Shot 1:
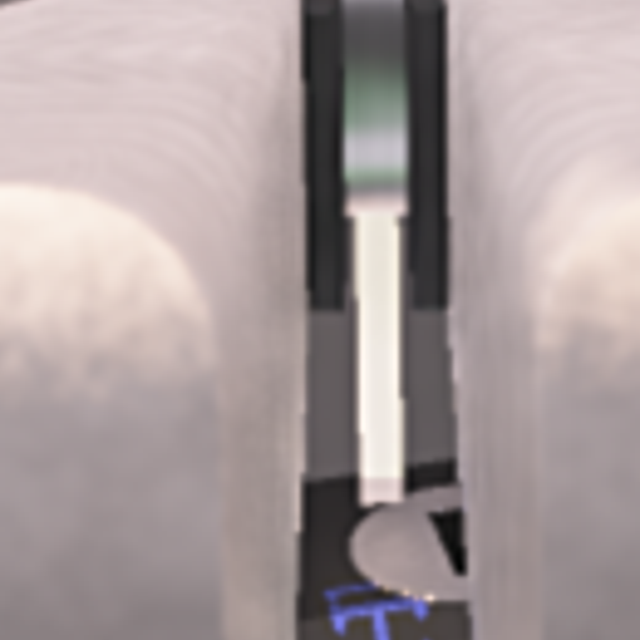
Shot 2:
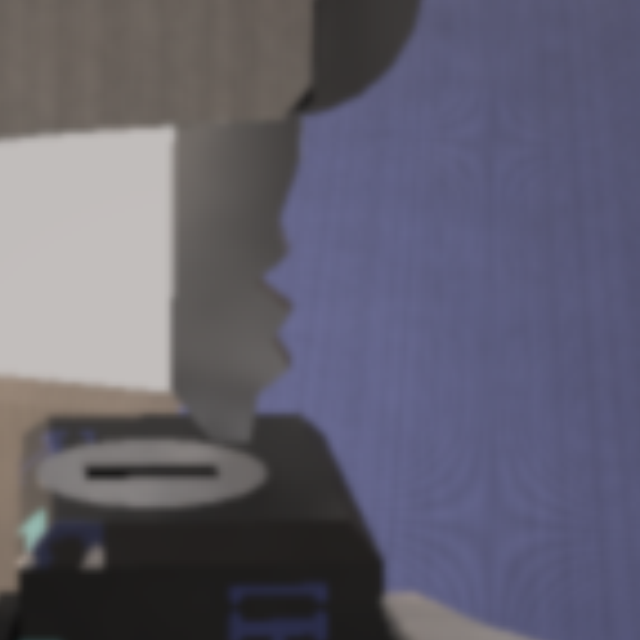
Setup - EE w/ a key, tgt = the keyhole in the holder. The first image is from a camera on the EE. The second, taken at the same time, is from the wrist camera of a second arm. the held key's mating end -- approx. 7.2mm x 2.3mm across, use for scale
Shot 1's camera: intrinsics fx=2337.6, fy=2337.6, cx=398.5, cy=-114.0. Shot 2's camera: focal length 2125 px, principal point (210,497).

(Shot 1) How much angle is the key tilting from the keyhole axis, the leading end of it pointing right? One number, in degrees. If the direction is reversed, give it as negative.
-3
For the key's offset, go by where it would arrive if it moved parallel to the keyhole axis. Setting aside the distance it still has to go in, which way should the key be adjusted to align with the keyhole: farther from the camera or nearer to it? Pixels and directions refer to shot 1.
Nearer
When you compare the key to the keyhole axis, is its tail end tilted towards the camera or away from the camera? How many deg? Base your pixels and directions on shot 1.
1 degree away
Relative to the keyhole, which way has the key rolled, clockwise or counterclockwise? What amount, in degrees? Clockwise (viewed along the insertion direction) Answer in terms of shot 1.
11 degrees clockwise
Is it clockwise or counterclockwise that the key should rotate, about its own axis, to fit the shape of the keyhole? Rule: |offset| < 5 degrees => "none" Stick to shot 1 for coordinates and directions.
counterclockwise
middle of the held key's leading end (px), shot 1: (381,494)
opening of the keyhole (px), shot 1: (463,540)
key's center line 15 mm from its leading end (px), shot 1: (377,259)
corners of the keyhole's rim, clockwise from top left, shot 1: (426,513), (471,506), (502,569), (455,577)
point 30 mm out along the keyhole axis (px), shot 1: (434,51)
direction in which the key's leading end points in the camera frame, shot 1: [0.01, 0.98, 0.22]
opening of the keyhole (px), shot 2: (151,472)
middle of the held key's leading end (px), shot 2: (232,435)
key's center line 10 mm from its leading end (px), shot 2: (236,272)
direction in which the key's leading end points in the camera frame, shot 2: [-0.02, 0.94, 0.35]
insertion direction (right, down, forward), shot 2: [-0.01, 0.95, 0.30]
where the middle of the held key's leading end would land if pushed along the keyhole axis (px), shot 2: (232,452)
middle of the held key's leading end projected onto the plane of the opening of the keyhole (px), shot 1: (382,510)
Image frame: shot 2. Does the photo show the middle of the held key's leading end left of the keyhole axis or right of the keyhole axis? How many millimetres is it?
5 mm right
